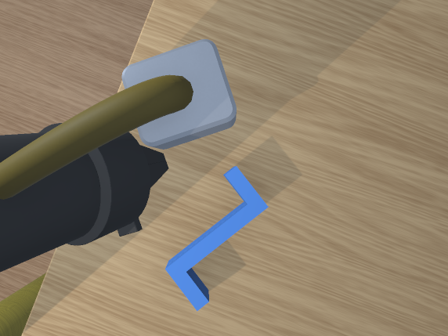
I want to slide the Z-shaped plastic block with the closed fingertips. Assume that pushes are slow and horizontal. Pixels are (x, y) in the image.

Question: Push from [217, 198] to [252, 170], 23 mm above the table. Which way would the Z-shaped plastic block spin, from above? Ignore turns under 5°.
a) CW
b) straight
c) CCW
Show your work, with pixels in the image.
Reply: In the image, it goes mostly right.
The center of mass is at [216, 234].
The push's line passes above the center of mass.
Pushing right, above the center of mass, turns it clockwise.
Answer: a
